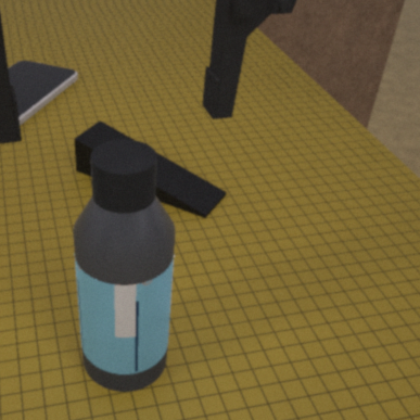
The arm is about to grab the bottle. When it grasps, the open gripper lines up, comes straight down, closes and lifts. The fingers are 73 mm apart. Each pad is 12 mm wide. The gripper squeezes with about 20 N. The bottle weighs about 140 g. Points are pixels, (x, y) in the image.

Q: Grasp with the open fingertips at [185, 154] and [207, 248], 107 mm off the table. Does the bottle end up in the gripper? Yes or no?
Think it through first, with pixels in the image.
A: Way in: clear.
Between the pads: nothing. They close 11 mm to the side of it.
Answer: No
